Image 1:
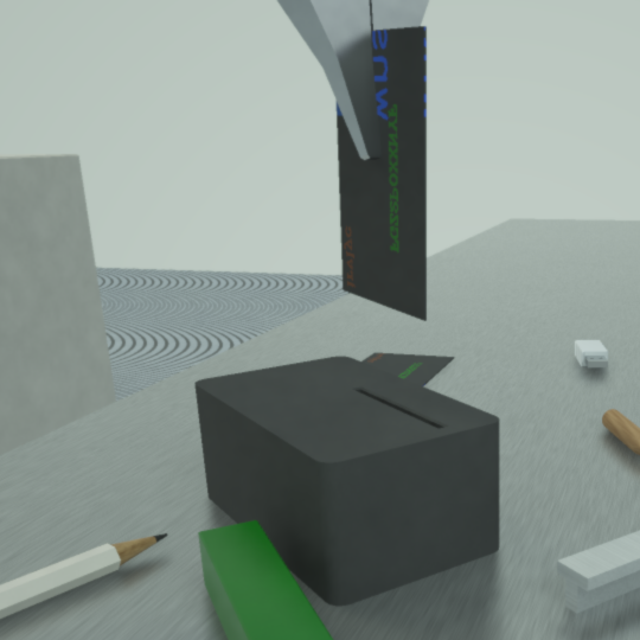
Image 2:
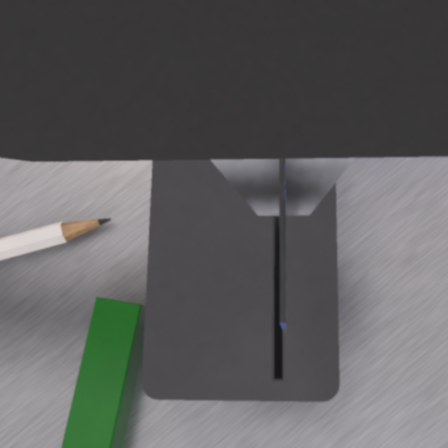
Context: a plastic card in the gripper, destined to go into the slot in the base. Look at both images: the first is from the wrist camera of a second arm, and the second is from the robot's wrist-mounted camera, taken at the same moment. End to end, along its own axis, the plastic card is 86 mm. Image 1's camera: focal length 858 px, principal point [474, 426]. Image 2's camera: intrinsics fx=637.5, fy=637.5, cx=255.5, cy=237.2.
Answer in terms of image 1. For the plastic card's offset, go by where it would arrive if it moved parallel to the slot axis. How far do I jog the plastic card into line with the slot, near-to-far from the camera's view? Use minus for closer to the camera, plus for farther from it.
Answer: -11 mm

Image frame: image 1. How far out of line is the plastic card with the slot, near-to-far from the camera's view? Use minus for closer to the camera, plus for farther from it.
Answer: +11 mm

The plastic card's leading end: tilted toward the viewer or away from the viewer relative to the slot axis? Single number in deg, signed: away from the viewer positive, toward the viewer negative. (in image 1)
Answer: 2

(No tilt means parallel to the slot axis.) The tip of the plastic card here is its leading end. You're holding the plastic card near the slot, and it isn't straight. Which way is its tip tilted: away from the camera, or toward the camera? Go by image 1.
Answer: away

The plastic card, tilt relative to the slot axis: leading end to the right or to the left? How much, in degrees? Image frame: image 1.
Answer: 1° left

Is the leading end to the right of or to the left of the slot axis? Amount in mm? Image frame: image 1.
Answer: 4 mm left

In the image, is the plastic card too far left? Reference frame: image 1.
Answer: Yes

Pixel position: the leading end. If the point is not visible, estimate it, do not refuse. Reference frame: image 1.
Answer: [381, 304]

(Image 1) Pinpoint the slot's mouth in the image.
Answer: [396, 406]

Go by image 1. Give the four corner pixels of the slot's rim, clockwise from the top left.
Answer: [353, 388], [360, 387], [446, 426], [439, 427]

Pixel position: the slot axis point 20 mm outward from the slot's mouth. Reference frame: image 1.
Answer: [394, 349]

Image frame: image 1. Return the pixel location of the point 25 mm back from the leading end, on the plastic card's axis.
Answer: [380, 231]

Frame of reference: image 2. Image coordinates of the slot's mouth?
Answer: [278, 295]

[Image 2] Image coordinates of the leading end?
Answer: [285, 242]

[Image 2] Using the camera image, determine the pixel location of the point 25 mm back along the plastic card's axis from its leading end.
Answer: [284, 226]

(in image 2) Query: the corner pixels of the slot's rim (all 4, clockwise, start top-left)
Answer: [274, 216], [282, 216], [282, 379], [274, 378]

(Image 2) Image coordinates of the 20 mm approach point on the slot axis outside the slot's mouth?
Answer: [277, 287]

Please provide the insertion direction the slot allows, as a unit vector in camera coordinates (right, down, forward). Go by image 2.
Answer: [0.05, 0.22, 0.97]

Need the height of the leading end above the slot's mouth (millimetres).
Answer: 33

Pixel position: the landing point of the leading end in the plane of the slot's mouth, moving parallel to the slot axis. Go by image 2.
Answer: [285, 262]

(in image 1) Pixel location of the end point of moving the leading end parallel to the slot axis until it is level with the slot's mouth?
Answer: [386, 397]

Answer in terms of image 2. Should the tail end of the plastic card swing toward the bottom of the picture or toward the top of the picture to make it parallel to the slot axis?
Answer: Up

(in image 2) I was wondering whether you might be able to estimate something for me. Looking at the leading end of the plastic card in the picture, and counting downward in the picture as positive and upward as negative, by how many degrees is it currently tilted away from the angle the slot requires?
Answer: -3°

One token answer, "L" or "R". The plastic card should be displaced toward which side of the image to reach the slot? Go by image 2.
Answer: L
